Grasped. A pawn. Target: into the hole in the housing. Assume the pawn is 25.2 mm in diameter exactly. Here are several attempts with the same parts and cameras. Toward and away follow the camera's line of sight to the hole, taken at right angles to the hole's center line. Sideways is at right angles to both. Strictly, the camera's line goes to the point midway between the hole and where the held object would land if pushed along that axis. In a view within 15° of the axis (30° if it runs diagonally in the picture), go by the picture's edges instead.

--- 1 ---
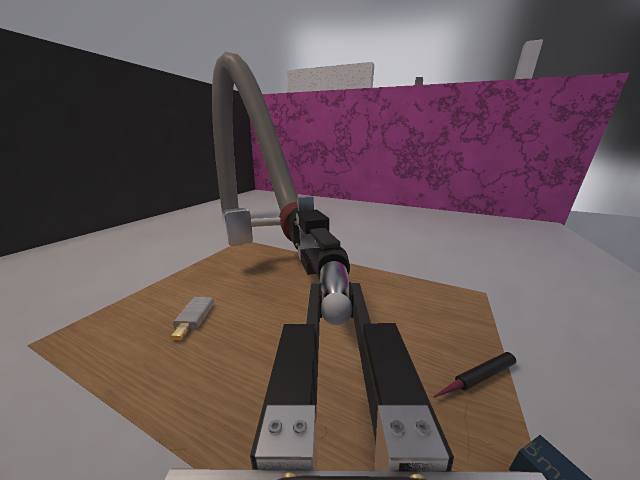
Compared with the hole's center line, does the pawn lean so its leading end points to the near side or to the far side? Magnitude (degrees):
far side, 0.2°
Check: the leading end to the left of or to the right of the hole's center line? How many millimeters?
left, 0.3 mm
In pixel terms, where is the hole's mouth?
(333, 268)

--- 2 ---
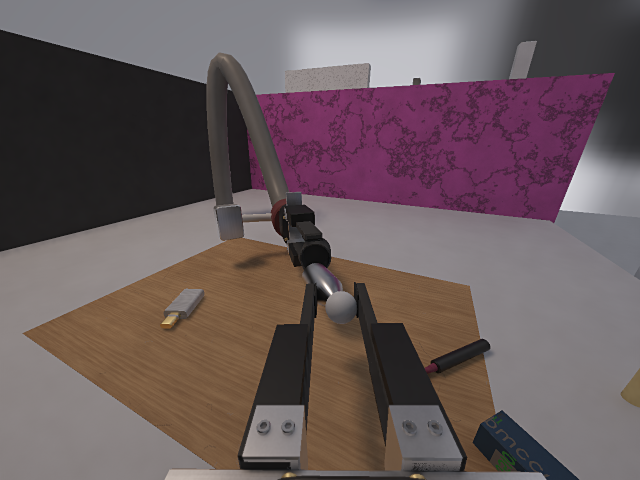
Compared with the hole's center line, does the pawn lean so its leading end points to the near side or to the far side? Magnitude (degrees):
far side, 3.8°
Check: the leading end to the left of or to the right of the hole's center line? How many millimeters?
right, 1.0 mm
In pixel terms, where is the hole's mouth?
(315, 258)

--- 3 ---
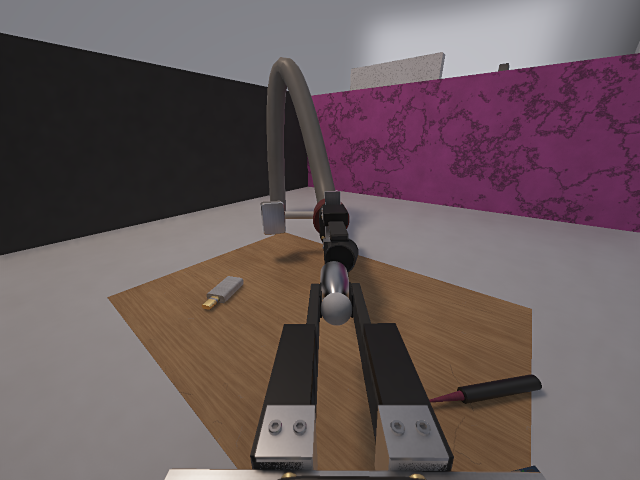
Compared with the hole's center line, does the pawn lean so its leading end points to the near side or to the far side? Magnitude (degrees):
far side, 6.1°
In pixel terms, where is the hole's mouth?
(339, 259)

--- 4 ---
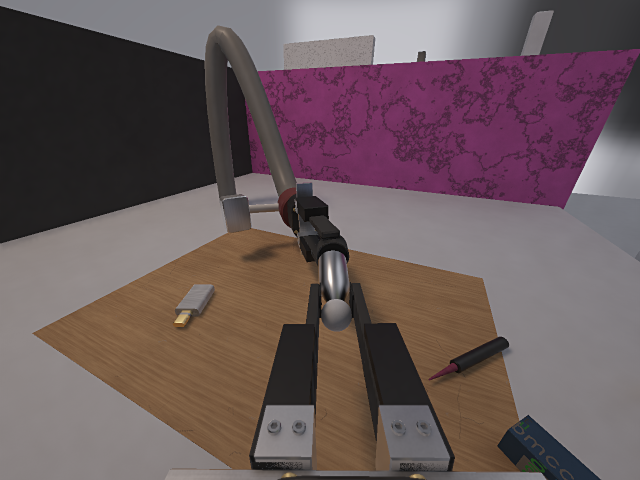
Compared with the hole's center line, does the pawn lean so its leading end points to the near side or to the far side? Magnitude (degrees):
near side, 15.3°
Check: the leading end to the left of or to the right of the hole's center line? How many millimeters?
left, 0.9 mm
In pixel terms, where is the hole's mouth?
(332, 257)
